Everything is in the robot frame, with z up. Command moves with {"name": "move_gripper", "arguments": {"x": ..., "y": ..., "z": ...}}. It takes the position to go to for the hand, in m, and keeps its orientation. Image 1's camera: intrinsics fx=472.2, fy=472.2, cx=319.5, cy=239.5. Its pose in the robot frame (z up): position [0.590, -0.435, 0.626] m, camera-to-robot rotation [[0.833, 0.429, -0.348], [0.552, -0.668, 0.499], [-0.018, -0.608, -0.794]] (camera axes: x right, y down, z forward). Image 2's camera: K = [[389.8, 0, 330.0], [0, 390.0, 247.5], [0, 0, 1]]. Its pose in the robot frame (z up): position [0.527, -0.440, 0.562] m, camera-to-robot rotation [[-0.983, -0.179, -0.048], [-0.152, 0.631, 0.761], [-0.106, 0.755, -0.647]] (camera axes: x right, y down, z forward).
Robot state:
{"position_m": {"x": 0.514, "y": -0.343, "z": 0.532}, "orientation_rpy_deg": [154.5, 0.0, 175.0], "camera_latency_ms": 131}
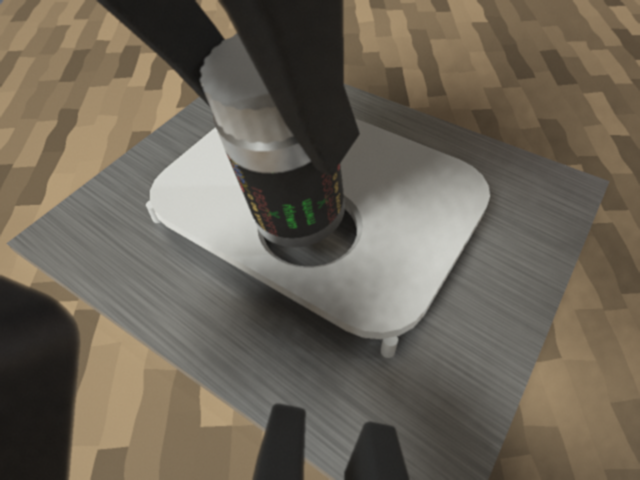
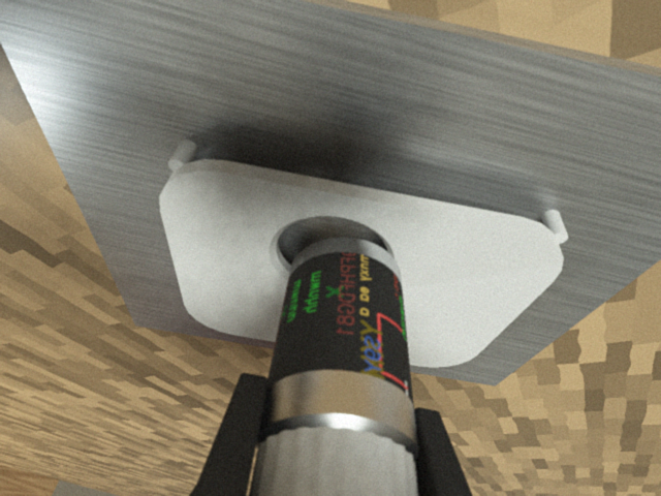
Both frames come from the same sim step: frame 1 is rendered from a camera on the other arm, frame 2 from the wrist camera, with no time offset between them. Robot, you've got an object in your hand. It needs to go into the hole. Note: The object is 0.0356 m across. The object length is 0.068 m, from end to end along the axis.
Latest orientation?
[154.5, 0.0, 175.0]
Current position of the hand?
{"x": 0.514, "y": -0.343, "z": 0.532}
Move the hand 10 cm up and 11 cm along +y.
{"name": "move_gripper", "arguments": {"x": 0.514, "y": -0.233, "z": 0.632}}
